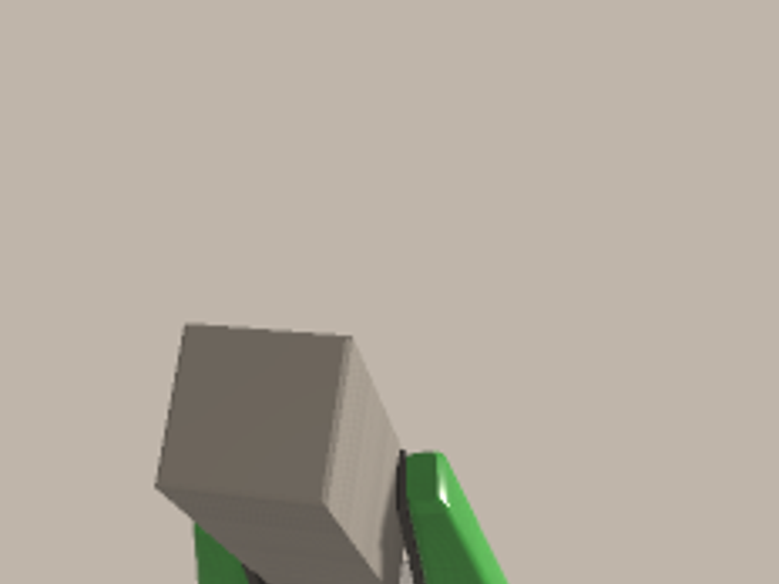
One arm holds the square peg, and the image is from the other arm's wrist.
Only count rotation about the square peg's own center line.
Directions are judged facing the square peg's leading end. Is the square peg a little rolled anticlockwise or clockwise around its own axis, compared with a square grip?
Clockwise
